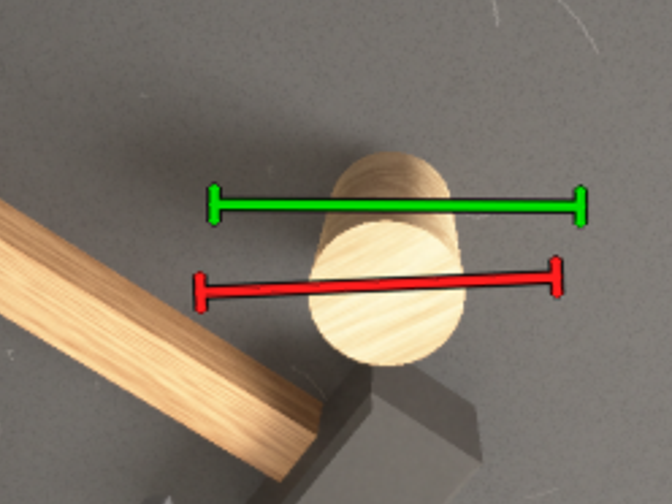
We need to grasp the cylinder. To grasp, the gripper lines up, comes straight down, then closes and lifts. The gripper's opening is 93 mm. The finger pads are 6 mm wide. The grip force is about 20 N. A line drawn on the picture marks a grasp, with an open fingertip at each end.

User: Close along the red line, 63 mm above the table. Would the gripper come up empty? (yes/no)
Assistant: no
